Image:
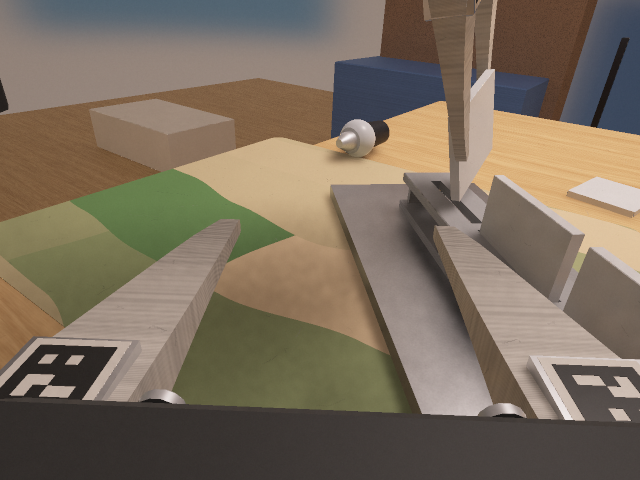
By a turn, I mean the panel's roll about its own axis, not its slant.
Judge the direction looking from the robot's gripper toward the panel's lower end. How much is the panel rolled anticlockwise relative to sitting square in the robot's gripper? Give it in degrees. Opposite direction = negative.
-9
